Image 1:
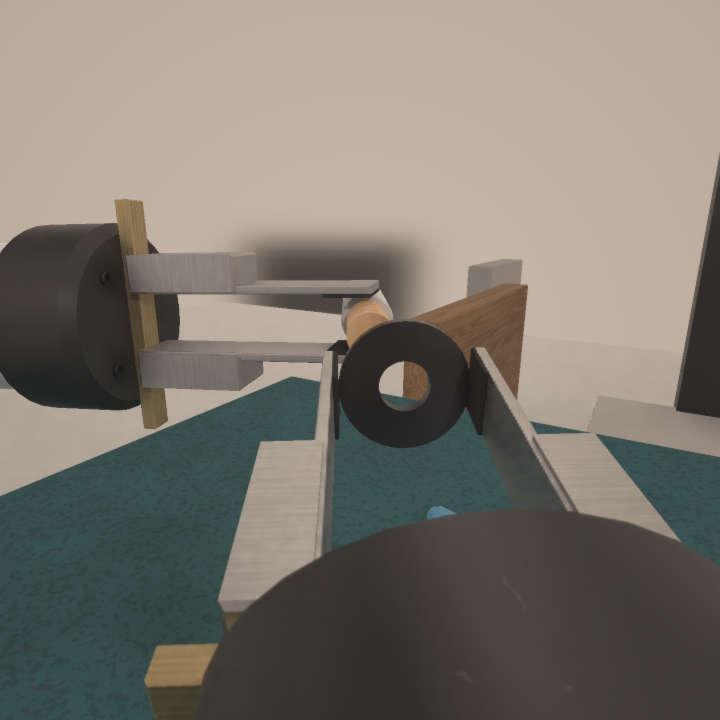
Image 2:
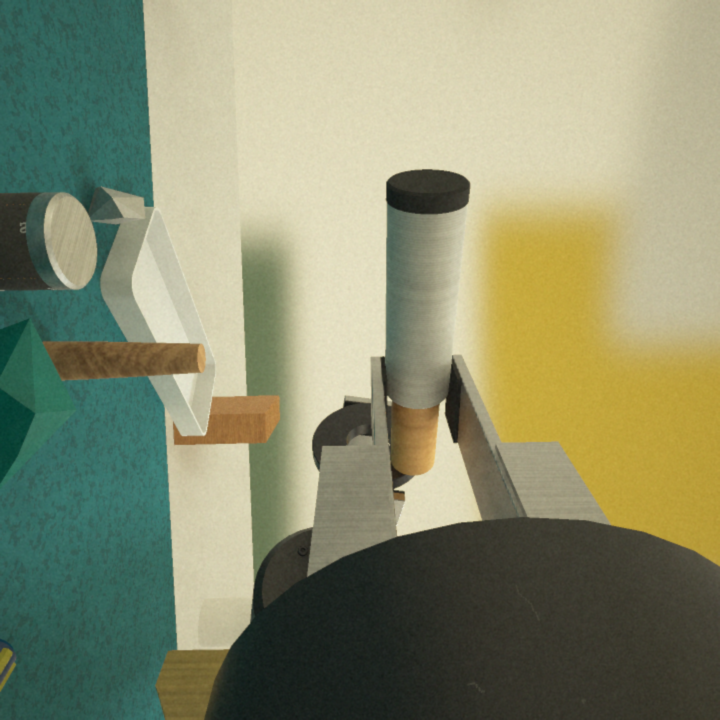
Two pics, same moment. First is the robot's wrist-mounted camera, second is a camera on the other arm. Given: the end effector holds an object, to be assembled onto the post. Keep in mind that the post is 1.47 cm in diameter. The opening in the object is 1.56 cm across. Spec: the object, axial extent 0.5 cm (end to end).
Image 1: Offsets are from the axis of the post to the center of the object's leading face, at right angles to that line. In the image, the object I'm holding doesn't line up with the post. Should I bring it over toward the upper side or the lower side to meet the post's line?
upper

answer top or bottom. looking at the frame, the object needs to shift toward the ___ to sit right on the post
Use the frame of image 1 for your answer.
top

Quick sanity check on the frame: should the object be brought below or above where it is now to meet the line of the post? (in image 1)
Above

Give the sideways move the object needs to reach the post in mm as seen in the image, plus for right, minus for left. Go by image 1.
-10.2 mm
